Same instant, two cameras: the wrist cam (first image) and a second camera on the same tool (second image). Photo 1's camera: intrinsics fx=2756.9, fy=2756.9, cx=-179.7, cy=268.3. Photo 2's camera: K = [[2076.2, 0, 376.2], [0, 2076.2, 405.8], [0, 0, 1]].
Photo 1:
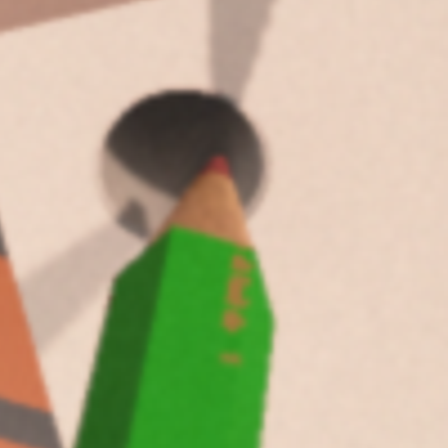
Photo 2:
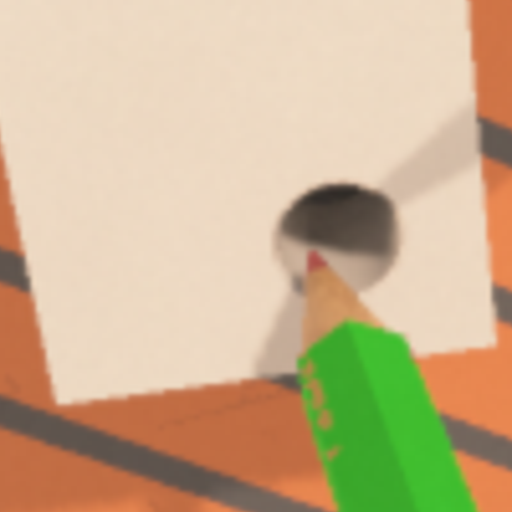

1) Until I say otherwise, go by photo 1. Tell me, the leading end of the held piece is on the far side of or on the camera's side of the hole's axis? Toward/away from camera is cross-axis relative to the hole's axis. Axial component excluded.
camera's side

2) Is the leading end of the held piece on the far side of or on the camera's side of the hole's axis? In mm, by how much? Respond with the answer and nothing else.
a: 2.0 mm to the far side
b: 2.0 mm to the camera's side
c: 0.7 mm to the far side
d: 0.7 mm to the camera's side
d

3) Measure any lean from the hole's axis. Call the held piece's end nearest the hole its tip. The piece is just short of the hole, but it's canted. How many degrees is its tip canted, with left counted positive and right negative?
-6°

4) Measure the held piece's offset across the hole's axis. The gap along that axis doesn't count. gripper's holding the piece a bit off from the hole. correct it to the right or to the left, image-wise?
to the left

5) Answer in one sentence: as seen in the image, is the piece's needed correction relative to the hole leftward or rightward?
Its needed correction is leftward.

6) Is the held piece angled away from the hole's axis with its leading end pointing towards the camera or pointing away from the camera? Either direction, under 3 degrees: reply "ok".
ok

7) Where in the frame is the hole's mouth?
(181, 167)

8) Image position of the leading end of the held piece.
(218, 162)

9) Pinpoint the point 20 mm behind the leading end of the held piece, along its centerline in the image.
(195, 292)

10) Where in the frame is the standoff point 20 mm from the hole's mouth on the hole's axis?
(187, 298)

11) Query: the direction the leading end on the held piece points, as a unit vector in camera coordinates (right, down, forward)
[0.20, -0.43, 0.88]

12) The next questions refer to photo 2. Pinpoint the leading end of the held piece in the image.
(312, 256)

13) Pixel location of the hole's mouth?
(339, 243)

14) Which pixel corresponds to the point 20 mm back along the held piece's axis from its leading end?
(353, 367)

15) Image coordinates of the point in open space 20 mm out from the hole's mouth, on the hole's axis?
(358, 351)

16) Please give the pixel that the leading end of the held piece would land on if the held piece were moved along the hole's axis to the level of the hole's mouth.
(311, 250)

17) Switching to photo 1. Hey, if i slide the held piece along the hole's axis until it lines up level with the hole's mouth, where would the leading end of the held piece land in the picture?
(217, 155)

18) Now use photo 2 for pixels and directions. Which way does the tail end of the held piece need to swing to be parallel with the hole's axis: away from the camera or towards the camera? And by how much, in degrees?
2 degrees towards

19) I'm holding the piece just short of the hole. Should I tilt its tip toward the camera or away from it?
Away from the camera.

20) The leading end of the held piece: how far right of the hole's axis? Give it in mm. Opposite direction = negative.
-2.6
